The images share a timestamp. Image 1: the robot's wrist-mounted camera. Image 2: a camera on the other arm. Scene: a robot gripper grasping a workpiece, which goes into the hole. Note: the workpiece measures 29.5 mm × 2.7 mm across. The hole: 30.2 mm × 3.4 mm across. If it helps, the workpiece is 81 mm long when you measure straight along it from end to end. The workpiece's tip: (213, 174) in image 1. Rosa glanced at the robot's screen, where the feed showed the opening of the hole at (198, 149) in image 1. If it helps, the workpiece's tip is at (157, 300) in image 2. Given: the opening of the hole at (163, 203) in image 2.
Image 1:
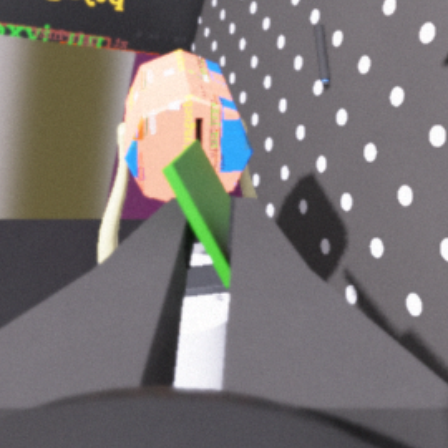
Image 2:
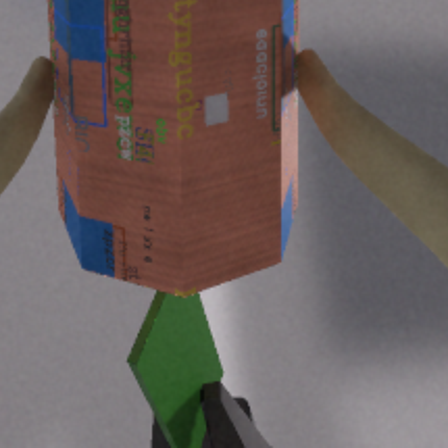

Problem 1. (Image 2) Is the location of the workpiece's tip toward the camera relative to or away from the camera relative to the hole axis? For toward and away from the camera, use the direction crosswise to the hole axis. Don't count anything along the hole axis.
away
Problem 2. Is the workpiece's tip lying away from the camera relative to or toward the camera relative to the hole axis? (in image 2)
away
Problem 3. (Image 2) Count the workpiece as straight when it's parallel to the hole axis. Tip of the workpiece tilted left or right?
Left
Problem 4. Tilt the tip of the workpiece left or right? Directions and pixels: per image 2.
Right
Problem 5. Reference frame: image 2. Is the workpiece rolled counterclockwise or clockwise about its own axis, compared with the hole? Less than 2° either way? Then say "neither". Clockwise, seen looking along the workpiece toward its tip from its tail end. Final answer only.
counterclockwise
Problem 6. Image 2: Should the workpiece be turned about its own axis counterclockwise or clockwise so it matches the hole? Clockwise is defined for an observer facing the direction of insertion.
clockwise
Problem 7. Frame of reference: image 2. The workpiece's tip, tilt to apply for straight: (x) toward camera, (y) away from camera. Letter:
y
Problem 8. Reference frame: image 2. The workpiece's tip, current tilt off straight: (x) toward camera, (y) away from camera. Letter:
x
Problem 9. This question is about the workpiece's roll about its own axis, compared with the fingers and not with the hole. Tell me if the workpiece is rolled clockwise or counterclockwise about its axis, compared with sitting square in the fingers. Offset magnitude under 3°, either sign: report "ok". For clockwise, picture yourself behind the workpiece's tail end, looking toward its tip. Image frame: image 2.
counterclockwise
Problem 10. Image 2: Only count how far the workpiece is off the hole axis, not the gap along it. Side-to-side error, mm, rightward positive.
-2 mm
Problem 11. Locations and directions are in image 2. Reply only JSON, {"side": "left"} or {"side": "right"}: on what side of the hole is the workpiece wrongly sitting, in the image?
{"side": "left"}
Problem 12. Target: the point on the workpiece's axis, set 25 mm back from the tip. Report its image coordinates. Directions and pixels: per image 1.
(210, 185)
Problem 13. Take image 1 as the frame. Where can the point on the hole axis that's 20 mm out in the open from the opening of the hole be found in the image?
(204, 173)
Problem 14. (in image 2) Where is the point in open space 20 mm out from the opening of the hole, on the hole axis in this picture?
(165, 279)
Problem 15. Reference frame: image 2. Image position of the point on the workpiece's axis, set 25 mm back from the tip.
(175, 344)
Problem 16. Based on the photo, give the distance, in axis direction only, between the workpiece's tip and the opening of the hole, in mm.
31
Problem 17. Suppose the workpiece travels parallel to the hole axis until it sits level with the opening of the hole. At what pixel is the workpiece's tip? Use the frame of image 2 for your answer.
(154, 189)
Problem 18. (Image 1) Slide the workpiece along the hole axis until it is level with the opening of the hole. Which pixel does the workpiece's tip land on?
(204, 136)
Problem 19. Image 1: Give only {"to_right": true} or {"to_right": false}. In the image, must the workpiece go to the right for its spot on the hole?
{"to_right": false}
